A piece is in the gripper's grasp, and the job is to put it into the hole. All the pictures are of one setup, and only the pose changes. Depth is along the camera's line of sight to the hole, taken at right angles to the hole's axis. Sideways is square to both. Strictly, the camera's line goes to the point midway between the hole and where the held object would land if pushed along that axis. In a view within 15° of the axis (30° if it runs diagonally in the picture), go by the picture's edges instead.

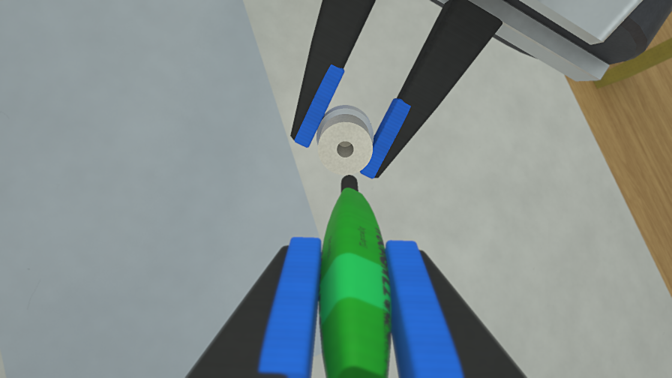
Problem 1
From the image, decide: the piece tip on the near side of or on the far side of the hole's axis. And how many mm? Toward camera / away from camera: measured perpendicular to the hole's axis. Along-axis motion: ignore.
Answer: Far side, 6 mm
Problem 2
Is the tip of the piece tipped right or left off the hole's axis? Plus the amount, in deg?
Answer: 0°
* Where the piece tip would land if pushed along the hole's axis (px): (348, 167)
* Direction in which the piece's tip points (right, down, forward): [0.02, -0.39, 0.92]

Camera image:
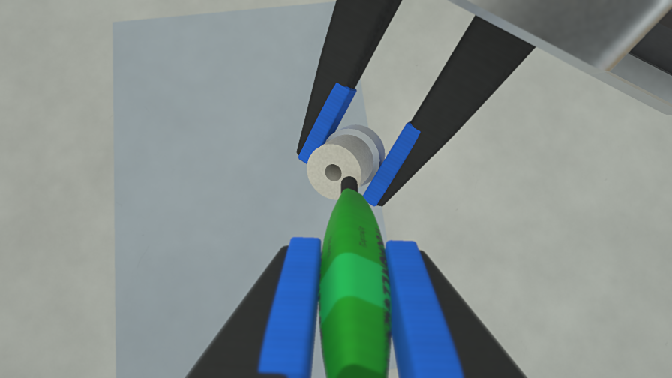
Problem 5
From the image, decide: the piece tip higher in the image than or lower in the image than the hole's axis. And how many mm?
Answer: Lower, 2 mm
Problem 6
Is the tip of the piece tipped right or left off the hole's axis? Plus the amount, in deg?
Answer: Left, 20°
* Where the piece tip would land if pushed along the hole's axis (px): (351, 181)
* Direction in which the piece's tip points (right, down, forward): [0.02, -0.38, 0.92]

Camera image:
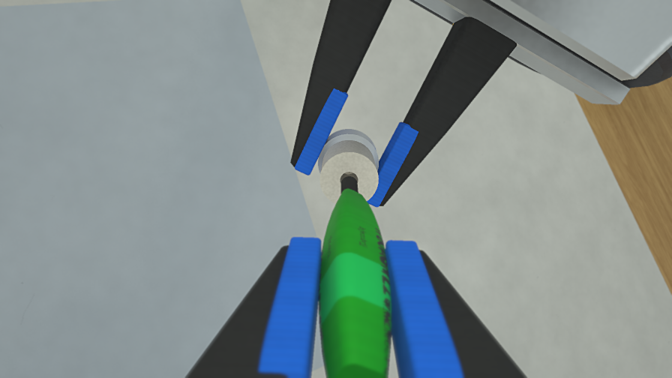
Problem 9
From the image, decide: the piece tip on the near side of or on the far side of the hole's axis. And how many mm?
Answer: 0 mm
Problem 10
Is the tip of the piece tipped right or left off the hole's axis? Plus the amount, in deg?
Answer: 0°
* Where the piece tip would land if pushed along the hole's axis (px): (349, 180)
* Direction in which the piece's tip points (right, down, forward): [0.02, -0.38, 0.92]

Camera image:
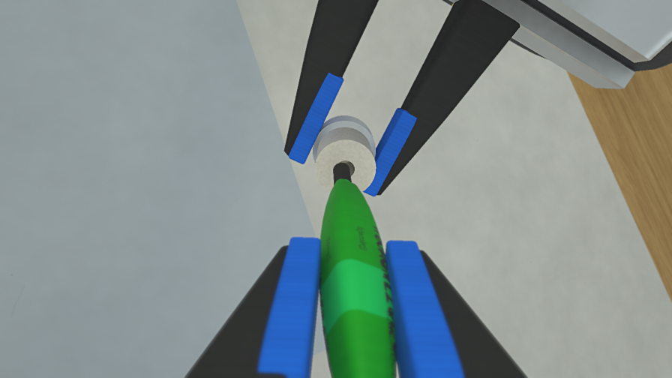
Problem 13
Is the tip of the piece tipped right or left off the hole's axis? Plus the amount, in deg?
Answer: Left, 2°
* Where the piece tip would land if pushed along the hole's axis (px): (341, 169)
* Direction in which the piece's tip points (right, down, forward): [-0.03, -0.48, 0.87]

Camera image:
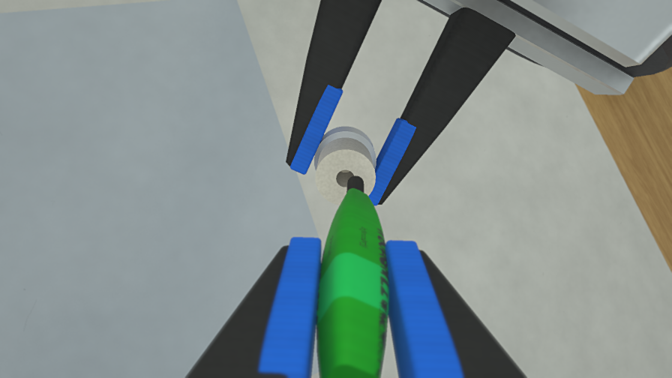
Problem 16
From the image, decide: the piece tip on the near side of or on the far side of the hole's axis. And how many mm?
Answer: Far side, 1 mm
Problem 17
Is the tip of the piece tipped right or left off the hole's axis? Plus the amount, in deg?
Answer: Right, 2°
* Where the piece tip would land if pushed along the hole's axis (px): (355, 182)
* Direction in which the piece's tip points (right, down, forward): [0.06, -0.39, 0.92]

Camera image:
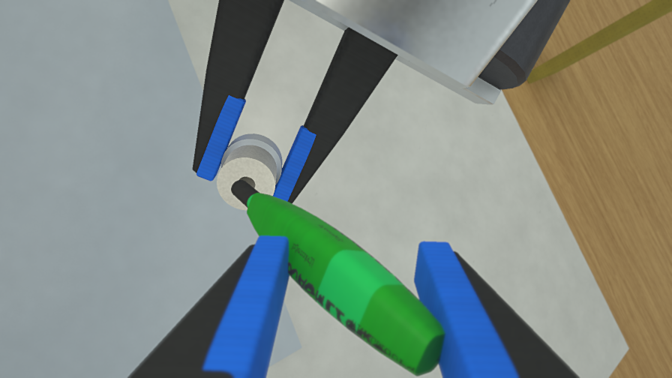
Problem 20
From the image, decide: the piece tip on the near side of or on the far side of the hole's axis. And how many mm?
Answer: Near side, 4 mm
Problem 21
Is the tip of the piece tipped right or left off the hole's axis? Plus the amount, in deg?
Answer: Left, 29°
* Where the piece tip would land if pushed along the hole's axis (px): (245, 171)
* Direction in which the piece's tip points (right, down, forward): [-0.60, -0.35, 0.72]

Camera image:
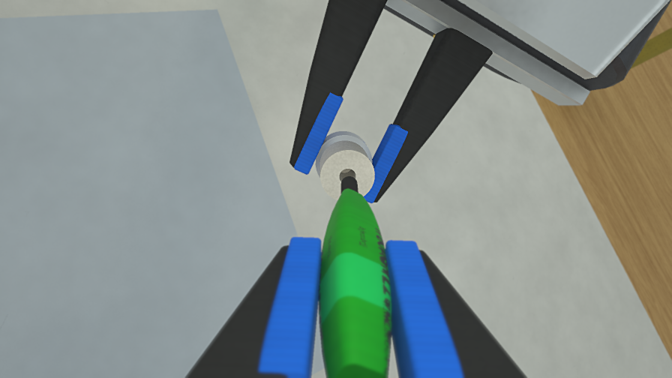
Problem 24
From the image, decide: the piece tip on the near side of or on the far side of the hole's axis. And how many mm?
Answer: Near side, 1 mm
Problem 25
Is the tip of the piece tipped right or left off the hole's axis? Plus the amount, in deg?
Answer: Right, 5°
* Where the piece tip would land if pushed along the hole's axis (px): (346, 172)
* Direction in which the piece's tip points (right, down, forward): [0.02, -0.38, 0.92]

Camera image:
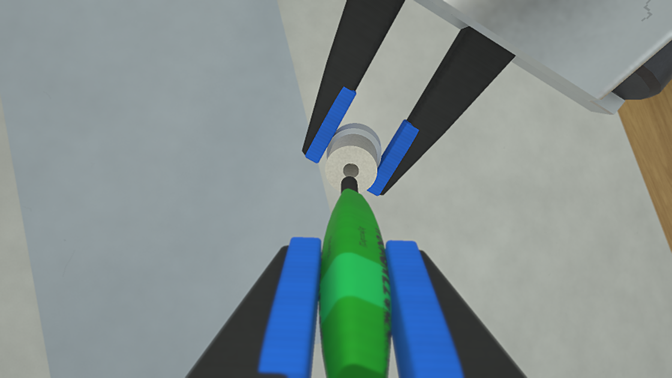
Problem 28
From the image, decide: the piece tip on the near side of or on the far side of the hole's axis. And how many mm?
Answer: Near side, 2 mm
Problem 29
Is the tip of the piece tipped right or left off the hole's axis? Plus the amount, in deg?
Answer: Left, 5°
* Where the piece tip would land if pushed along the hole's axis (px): (352, 164)
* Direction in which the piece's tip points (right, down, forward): [0.02, -0.38, 0.92]
